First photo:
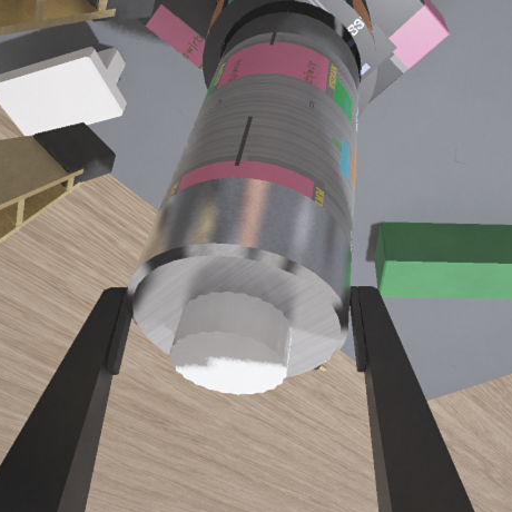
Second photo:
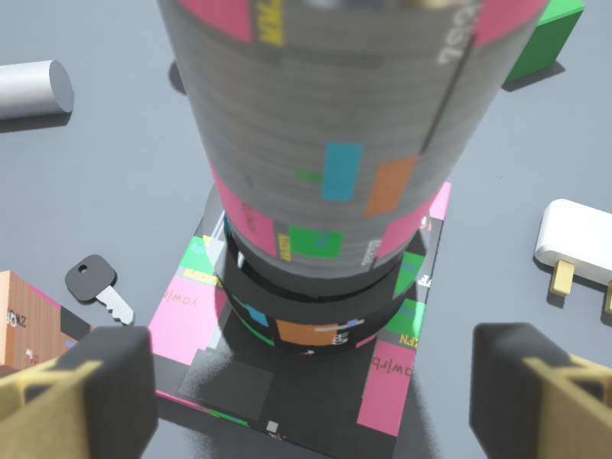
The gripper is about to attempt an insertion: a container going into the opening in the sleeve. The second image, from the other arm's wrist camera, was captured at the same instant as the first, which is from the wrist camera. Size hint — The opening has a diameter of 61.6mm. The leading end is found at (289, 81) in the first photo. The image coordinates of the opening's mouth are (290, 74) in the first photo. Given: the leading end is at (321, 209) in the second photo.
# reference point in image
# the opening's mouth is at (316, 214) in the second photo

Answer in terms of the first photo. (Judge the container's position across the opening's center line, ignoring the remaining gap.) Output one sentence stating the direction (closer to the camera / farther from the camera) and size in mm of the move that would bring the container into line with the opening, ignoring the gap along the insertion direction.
Move it 1.8 mm closer to the camera.
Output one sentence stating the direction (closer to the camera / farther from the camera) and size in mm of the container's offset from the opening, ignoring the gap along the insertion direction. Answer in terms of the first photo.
The container is 1.8 mm farther from the camera.
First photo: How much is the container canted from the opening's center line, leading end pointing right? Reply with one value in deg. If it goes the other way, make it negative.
4.9
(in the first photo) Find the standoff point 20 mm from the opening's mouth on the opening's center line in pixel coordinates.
(288, 99)
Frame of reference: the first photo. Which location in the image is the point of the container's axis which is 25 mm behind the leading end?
(282, 113)
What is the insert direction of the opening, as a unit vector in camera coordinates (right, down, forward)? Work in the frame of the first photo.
[0.01, -0.75, 0.67]
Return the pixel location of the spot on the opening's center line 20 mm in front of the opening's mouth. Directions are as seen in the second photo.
(316, 180)
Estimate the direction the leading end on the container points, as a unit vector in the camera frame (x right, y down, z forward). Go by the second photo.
[-0.02, 0.41, 0.91]
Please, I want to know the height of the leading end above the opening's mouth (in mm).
2.5
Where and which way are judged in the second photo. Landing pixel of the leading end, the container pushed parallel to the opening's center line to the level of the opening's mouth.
(321, 212)
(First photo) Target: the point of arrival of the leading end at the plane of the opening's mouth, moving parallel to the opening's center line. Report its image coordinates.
(289, 78)
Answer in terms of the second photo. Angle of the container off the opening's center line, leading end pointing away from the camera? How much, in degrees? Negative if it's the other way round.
4.3
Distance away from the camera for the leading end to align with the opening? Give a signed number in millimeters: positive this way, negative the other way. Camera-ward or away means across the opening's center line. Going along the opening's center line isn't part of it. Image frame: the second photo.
-0.7
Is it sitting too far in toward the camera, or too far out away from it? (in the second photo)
Too far out away from it
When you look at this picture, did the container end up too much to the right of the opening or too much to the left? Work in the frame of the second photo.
right
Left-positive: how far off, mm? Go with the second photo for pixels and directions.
-1.7 mm
